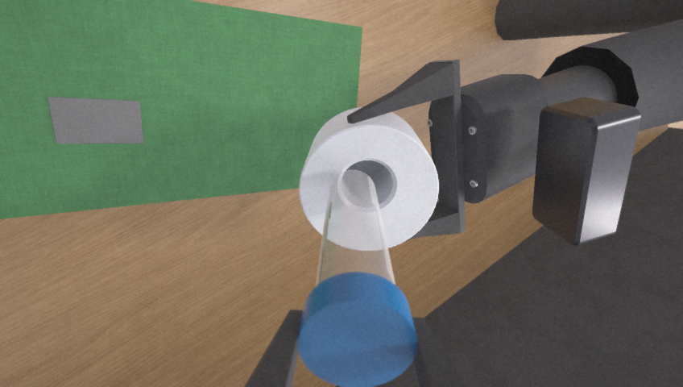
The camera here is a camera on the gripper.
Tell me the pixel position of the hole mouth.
[367, 186]
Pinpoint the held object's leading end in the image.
[351, 191]
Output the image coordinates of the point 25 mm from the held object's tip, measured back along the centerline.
[352, 212]
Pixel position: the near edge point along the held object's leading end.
[350, 171]
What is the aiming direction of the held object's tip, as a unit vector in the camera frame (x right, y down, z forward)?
[0.02, -0.40, 0.92]
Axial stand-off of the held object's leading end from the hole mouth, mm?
7 mm
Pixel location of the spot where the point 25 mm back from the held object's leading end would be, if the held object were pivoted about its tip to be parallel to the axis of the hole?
[351, 215]
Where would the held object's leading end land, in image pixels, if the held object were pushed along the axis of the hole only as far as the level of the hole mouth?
[351, 185]
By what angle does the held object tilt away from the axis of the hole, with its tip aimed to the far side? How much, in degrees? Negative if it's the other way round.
3
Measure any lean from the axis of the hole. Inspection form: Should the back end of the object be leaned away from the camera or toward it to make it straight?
The back end should be leaned 3° away from the camera.
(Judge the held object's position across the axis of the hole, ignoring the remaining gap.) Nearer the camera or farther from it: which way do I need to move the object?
Farther from it.
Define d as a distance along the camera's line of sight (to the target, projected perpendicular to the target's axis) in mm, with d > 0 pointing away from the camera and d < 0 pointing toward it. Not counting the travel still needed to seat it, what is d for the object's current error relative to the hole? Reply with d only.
-1
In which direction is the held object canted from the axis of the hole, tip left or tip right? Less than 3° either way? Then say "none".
none
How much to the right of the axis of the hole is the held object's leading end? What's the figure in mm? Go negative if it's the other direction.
-8
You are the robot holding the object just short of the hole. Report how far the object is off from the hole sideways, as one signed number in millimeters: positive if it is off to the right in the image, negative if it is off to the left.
-8 mm
